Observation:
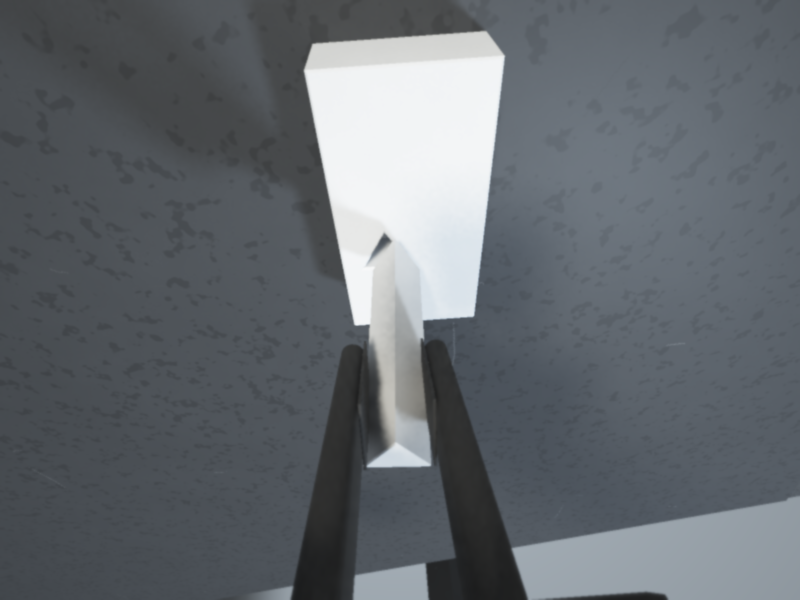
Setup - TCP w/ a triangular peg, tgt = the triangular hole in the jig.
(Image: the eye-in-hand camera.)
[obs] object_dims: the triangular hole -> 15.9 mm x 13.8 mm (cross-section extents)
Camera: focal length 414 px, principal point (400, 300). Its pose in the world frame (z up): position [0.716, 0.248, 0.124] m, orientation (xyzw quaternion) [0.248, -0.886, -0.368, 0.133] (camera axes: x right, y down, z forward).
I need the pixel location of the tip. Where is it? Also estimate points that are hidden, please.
(395, 259)
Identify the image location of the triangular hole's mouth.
(386, 256)
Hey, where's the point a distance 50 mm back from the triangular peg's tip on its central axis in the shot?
(396, 408)
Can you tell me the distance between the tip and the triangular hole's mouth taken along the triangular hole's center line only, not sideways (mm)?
4.8 mm
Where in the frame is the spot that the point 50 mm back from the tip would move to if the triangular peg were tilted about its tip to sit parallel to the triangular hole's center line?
(406, 402)
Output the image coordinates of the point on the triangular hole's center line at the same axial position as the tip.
(387, 266)
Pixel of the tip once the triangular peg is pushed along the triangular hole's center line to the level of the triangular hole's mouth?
(395, 249)
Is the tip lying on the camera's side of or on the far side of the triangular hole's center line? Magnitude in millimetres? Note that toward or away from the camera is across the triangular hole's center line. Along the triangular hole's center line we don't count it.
Camera's side, 2.8 mm
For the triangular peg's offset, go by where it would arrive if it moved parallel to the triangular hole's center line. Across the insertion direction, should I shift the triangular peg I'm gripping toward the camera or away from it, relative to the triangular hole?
I should shift it away from the camera.
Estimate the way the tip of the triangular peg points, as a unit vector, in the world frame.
[-0.01, -0.07, -1.00]
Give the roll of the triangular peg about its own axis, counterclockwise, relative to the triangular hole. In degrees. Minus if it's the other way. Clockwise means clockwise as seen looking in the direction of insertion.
-2
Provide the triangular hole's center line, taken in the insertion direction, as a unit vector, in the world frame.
[0.00, 0.00, -1.00]
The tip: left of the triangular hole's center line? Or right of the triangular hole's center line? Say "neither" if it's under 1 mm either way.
Right
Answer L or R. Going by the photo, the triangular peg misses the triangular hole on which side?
R
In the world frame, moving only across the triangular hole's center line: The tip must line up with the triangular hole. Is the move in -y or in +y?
+y
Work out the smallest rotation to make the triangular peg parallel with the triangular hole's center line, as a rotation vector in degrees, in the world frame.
[4, -1, 0]
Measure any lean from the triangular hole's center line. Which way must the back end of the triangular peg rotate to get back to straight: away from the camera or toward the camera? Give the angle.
Toward the camera, 3°
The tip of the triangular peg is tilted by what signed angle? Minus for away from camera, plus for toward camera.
+3°
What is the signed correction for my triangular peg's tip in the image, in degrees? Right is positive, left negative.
-3°
